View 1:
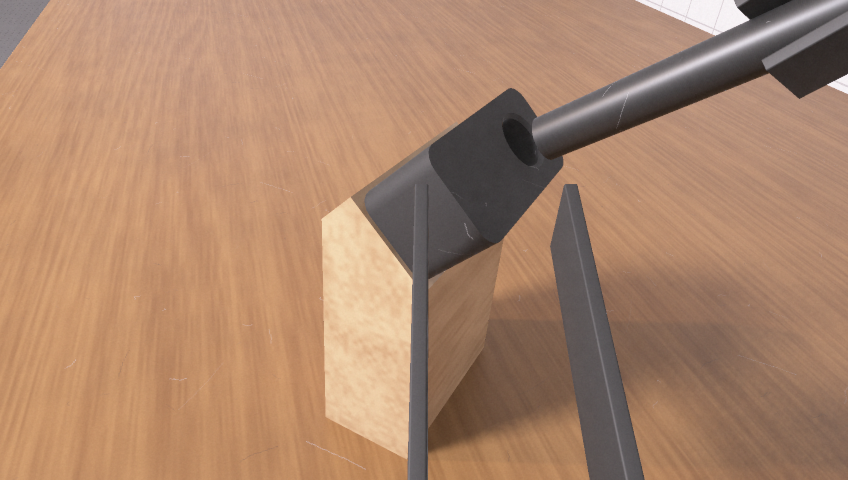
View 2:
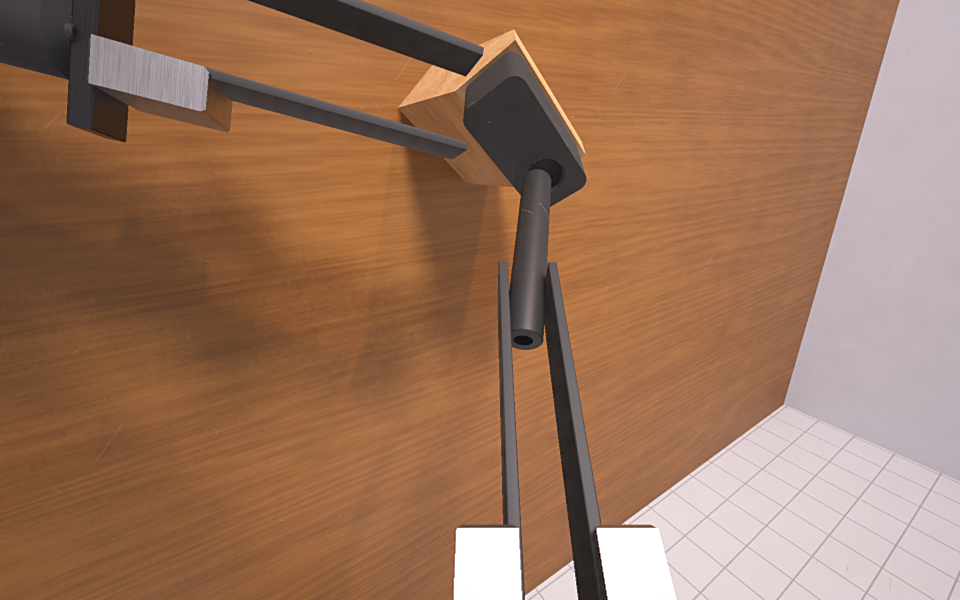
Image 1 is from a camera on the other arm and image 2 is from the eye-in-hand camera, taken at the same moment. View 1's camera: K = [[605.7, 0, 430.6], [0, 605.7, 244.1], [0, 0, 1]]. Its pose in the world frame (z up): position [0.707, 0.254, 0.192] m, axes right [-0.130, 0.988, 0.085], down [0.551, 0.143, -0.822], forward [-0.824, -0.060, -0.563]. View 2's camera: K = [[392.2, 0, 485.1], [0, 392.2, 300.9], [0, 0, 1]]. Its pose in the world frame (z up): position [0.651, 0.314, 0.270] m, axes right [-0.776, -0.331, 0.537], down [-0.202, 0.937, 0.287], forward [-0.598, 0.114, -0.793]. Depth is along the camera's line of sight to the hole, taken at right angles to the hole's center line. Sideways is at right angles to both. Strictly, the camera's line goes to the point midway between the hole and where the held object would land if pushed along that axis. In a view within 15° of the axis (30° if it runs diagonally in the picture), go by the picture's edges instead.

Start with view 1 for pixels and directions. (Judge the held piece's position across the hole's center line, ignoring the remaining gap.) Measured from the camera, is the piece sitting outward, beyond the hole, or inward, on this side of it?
Inward
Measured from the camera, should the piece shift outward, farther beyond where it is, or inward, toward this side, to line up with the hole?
Outward
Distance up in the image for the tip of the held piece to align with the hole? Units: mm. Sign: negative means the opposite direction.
3
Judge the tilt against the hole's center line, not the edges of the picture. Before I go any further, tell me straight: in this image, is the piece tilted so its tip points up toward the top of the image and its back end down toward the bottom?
Yes
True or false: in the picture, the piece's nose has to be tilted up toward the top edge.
False
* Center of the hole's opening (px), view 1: (523, 140)
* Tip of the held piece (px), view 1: (544, 138)
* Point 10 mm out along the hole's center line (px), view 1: (547, 124)
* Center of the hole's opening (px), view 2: (545, 176)
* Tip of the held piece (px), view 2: (536, 181)
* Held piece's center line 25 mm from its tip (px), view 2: (533, 216)
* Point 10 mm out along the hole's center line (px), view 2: (547, 187)
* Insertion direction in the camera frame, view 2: [0.00, -0.76, 0.65]
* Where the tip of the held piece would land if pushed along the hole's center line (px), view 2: (535, 171)
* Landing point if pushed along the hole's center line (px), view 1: (522, 152)
